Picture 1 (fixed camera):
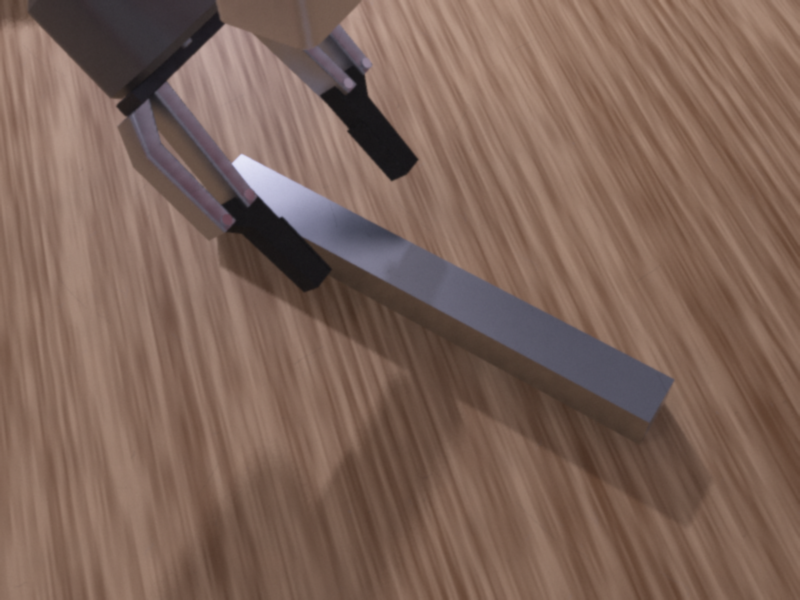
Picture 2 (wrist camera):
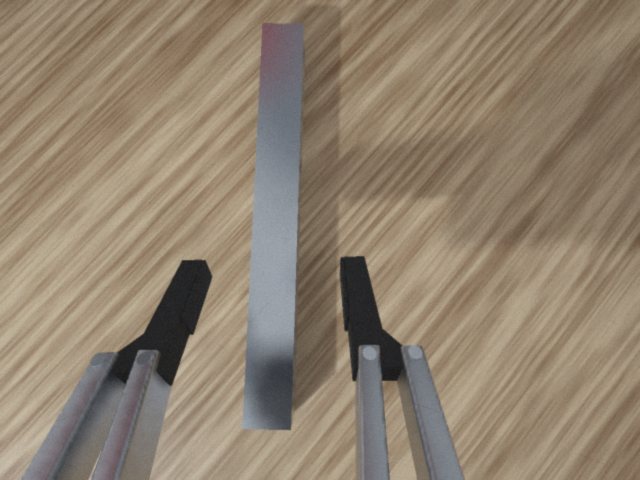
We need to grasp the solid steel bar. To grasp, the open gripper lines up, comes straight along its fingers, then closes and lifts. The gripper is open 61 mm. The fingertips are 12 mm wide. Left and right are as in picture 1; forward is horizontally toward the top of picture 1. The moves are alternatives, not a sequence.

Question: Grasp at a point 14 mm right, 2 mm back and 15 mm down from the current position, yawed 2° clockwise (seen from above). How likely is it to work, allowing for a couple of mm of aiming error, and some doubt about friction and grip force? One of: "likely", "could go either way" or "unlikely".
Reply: could go either way

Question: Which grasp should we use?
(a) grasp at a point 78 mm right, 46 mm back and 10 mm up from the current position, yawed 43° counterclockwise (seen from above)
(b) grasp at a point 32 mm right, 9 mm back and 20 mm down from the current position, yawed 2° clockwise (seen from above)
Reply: (b)

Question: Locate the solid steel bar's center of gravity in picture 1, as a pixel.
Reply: (427, 290)

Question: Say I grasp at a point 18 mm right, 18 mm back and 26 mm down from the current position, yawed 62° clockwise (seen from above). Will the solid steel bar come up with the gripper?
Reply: No

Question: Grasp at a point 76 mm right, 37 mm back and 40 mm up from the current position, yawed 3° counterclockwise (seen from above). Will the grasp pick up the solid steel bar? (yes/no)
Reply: no

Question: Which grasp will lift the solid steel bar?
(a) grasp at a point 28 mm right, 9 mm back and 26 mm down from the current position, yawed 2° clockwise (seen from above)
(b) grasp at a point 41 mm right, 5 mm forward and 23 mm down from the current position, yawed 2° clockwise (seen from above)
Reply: (a)

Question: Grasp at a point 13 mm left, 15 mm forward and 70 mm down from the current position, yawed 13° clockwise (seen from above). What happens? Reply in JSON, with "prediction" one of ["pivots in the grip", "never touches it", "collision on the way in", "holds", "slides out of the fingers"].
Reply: {"prediction": "collision on the way in"}

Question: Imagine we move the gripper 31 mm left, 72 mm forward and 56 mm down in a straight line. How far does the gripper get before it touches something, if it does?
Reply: About 50 mm

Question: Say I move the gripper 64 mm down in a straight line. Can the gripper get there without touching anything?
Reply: No.
